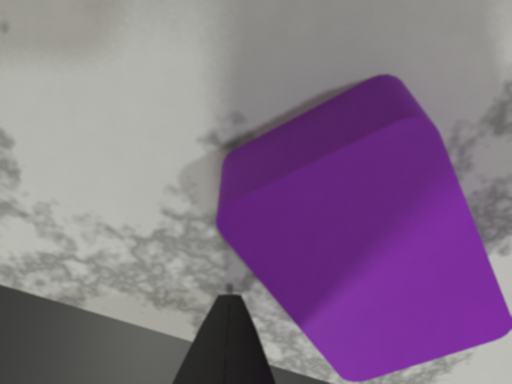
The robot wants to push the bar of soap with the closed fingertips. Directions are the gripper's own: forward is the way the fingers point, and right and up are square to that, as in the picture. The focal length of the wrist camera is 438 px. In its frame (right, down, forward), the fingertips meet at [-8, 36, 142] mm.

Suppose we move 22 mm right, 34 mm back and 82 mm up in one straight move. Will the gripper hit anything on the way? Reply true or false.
true
